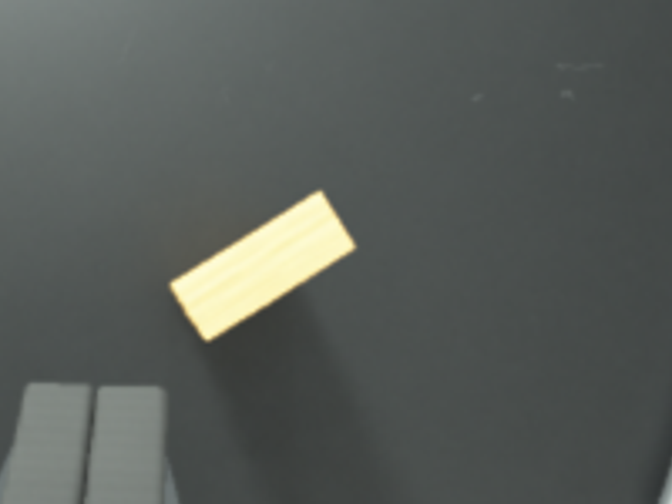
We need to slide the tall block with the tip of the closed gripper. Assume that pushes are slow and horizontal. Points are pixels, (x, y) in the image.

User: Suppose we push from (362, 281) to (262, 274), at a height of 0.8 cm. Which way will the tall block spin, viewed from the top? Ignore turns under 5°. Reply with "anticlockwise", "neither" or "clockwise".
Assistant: anticlockwise
